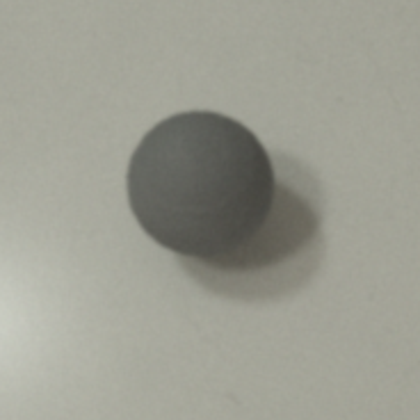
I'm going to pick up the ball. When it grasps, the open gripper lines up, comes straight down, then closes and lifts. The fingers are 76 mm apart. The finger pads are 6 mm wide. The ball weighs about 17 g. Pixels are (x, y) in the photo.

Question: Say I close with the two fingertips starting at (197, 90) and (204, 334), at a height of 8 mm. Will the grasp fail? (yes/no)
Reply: no
